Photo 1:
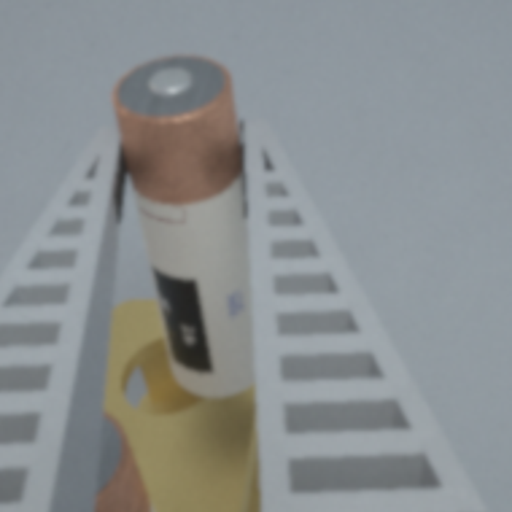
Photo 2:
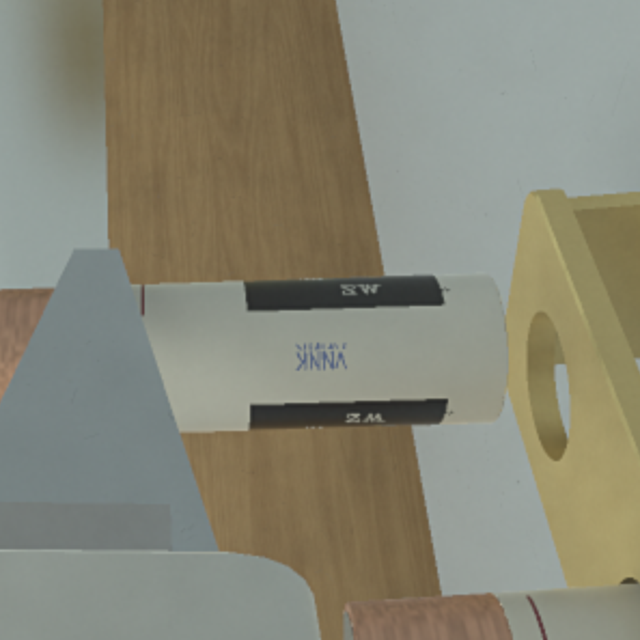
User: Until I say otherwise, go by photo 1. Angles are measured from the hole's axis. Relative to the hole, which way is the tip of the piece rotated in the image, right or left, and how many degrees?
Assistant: Left, 3 degrees
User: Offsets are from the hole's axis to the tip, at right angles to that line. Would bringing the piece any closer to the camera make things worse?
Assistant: Yes
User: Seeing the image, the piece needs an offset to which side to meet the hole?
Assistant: The left
